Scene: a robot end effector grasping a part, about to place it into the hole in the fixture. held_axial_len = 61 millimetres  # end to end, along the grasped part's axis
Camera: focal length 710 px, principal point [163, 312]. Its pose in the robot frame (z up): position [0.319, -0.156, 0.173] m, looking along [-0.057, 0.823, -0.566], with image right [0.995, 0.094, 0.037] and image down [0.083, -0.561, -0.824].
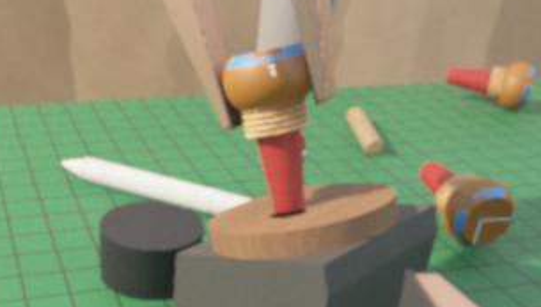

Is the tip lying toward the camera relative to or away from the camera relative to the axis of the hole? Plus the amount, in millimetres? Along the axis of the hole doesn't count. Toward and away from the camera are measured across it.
Hard to tell from this view: somewhere between 1.0 mm away and 15.0 mm away. A closer look or another angle would help.
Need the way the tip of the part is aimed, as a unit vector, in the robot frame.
[0.27, -0.24, -0.93]
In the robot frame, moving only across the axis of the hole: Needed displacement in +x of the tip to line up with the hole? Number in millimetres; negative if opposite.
-1.0
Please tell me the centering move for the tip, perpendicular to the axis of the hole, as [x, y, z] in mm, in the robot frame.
[-1.0, -6.6, 1.4]
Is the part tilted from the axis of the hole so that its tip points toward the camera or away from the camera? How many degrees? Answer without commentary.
0°
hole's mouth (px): [288, 212]
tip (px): [289, 208]
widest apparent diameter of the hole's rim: 38 px
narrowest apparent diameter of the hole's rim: 8 px
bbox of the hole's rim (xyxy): [270, 207, 307, 218]
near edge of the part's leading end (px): [290, 211]
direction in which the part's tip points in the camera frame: [0.21, 0.92, 0.32]
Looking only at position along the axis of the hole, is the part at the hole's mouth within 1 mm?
yes
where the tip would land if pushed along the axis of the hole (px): [289, 208]
